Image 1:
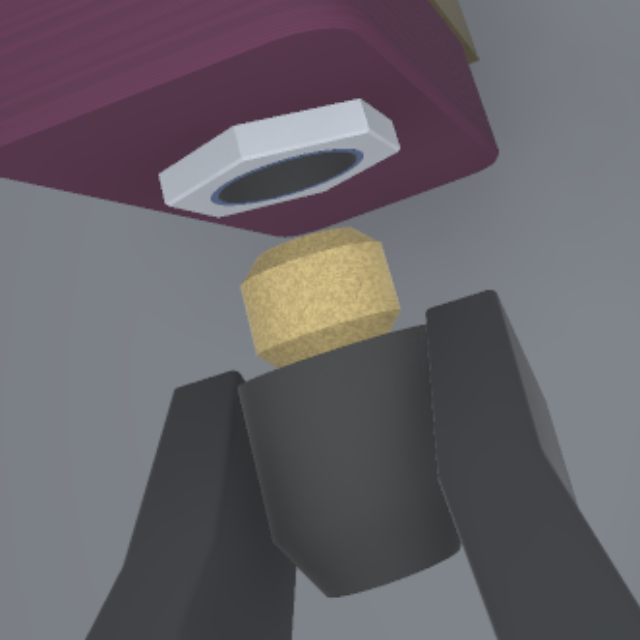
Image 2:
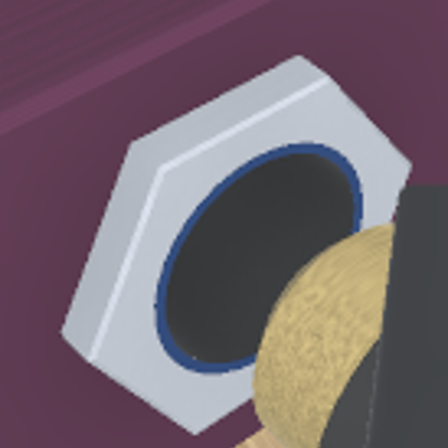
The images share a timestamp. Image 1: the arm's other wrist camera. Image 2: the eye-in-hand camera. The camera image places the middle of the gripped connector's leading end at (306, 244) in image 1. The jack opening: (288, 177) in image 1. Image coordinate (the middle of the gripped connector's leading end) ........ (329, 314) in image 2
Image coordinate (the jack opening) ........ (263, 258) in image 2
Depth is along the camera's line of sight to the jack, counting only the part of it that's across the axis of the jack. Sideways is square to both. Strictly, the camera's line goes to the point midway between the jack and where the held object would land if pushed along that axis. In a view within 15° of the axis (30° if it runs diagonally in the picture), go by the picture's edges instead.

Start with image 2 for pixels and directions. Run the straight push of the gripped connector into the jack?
Yes. It's lined up and straight, so push it straight in.
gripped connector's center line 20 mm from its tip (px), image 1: (349, 406)
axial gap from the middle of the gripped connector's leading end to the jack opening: 8.9 mm
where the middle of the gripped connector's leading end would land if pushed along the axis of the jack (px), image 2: (263, 258)
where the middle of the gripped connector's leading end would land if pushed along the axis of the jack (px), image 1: (288, 177)
